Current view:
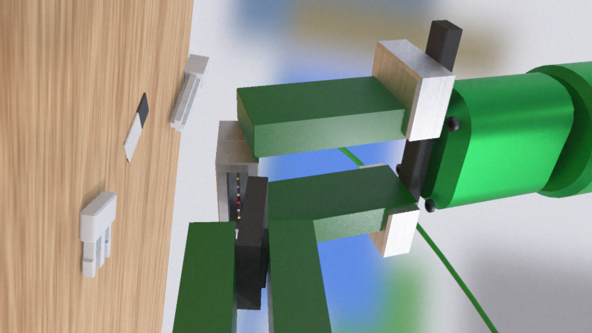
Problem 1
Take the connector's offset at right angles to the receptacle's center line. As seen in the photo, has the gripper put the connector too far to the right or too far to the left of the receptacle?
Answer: It has put it too far to the right.

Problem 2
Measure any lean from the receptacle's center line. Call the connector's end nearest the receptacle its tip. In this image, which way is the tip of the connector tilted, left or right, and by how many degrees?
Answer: Right, 6 degrees

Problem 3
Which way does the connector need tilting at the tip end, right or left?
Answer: Left

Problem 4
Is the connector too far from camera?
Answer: No
